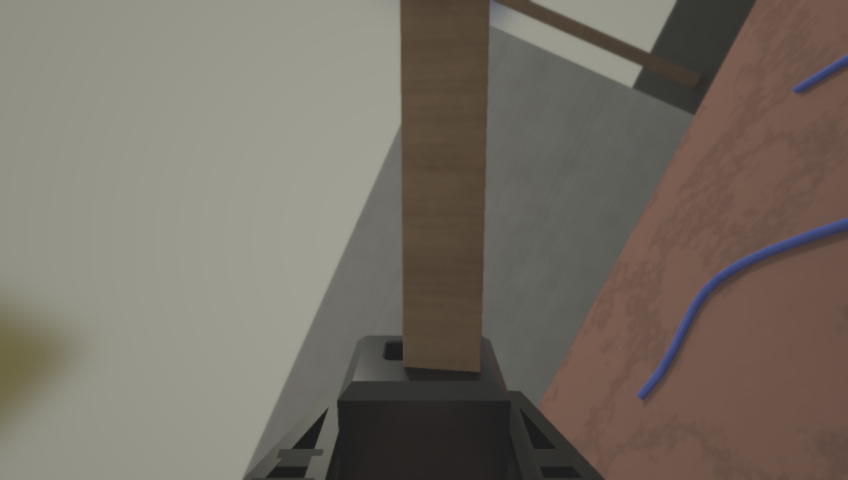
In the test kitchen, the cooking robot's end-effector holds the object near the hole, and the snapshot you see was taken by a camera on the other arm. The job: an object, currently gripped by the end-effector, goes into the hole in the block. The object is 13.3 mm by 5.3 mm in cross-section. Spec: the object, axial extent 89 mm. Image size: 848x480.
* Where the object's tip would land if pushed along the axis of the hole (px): (442, 363)

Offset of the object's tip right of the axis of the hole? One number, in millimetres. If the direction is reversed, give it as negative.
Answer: 3

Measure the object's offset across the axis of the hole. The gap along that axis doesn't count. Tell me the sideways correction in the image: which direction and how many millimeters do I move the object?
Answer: Left, 3 mm

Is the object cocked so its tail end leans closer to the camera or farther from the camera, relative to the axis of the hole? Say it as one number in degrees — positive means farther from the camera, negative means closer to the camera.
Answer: 3

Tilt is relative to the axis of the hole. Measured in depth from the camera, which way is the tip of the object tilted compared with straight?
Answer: Toward the camera

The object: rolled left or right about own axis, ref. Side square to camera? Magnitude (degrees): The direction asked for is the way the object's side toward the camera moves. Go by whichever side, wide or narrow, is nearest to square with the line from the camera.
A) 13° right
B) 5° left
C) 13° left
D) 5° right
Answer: B
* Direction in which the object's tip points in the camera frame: [0.00, 0.99, 0.16]
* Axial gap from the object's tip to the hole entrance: 0 mm
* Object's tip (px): (442, 362)

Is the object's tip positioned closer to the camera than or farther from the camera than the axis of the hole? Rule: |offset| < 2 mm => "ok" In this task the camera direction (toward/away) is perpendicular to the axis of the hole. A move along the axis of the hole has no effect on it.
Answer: Closer

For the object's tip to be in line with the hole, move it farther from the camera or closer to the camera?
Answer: Farther
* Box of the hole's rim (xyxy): [383, 341, 468, 359]
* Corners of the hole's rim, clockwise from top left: (387, 341), (464, 341), (468, 359), (383, 359)
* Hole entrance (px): (426, 349)
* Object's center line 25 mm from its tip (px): (443, 220)
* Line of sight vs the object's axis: 64°

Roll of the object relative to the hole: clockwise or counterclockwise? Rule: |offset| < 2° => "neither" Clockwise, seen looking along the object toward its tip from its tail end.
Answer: Clockwise

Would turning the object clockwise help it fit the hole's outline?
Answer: No.
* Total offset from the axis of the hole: 6 mm
